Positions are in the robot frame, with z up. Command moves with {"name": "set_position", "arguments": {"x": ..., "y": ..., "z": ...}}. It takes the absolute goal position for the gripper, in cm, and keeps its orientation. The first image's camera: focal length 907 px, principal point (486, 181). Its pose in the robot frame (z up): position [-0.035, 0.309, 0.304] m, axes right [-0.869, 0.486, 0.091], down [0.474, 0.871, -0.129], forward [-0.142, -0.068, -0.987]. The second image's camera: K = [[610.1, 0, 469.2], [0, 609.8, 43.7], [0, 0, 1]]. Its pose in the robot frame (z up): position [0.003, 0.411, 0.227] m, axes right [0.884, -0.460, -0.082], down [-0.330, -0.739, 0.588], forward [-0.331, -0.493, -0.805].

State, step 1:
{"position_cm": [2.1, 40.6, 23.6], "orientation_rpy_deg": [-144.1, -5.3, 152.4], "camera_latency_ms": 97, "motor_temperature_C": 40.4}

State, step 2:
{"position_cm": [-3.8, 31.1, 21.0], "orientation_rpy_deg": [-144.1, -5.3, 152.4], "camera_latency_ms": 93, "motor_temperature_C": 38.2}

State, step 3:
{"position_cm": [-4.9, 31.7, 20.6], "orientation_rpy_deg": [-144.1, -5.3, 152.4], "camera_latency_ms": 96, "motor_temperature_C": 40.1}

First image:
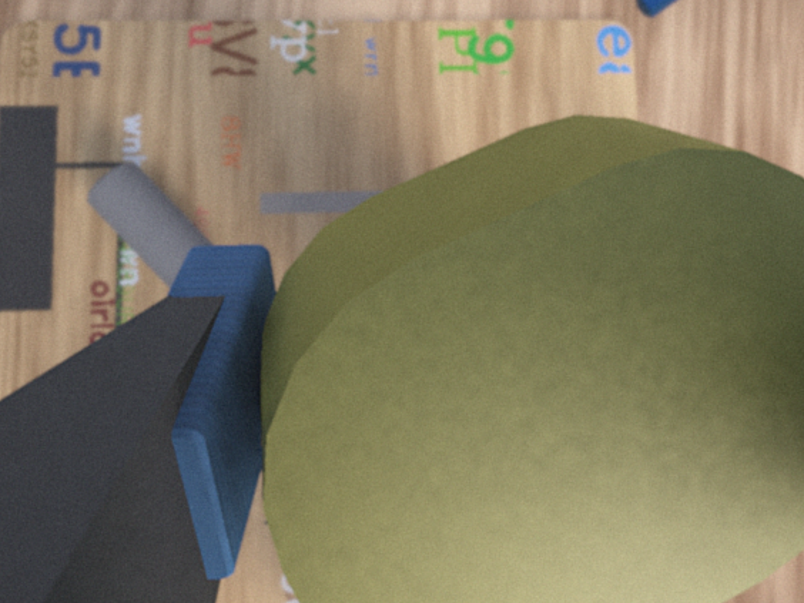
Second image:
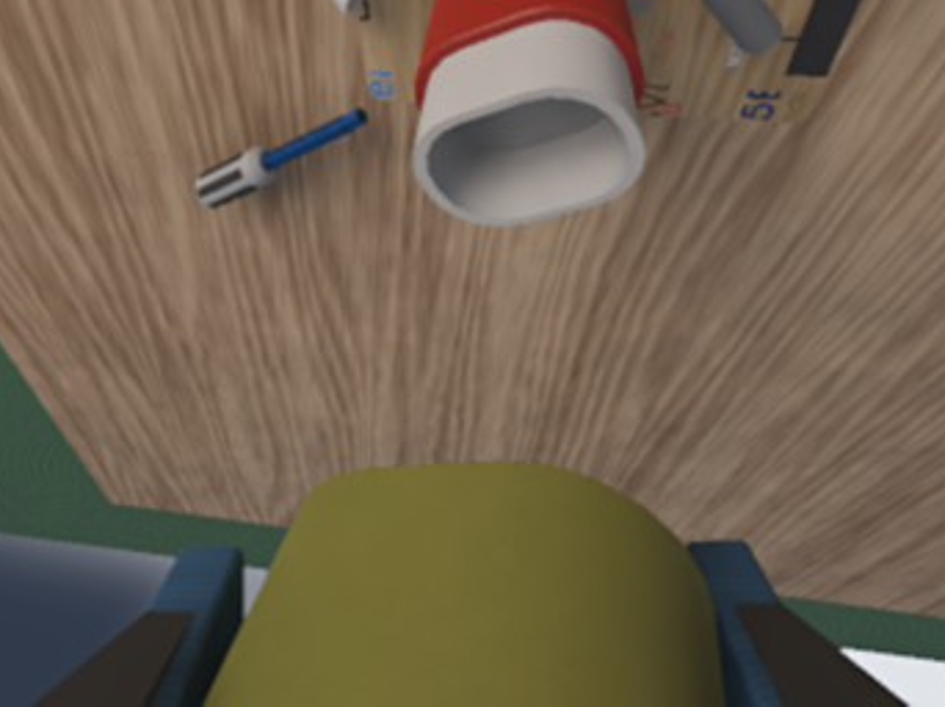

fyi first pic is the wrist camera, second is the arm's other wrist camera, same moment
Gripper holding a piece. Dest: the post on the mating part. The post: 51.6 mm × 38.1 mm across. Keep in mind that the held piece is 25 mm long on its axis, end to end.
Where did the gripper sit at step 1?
[2.1, 40.6, 23.6]
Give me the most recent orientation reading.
[-144.1, -5.3, 152.4]
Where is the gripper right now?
[-4.9, 31.7, 20.6]
